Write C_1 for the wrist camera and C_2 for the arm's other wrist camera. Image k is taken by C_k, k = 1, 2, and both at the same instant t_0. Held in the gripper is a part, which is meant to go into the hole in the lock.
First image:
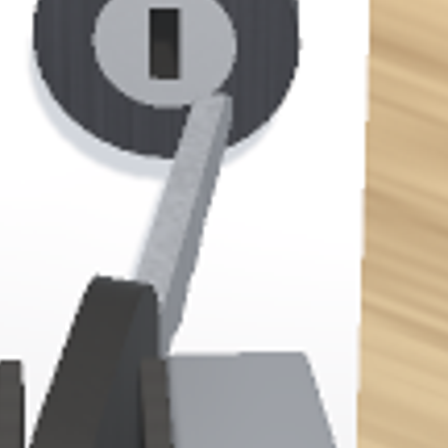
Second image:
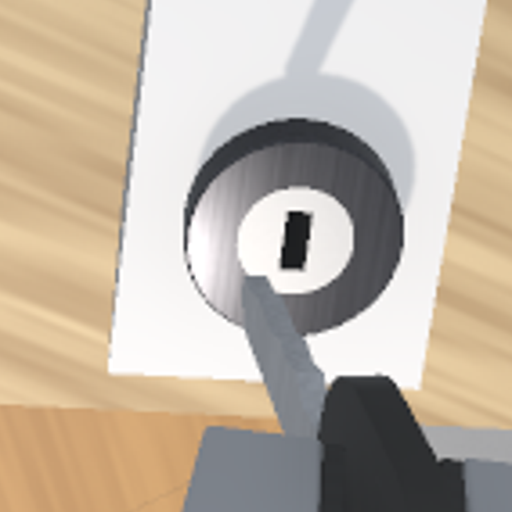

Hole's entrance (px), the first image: (164, 43)
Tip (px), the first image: (218, 106)
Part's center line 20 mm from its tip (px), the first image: (168, 270)
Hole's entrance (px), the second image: (295, 241)
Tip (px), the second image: (254, 285)
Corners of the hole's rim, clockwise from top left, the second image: (287, 210), (313, 212), (304, 271), (278, 269)
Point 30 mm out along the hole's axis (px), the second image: (323, 414)
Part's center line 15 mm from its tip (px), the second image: (288, 366)
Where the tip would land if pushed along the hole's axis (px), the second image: (249, 238)
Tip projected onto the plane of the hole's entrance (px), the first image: (221, 45)

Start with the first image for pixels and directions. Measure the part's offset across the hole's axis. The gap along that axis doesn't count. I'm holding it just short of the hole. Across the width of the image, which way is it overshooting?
To the right.

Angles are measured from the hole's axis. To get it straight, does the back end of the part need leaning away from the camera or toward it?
Toward the camera

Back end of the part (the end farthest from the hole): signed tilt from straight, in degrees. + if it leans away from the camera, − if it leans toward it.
3°

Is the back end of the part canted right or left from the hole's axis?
Left

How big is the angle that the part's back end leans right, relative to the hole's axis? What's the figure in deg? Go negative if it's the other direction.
-8

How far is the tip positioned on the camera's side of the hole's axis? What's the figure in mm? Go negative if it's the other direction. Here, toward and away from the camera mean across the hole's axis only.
0.4
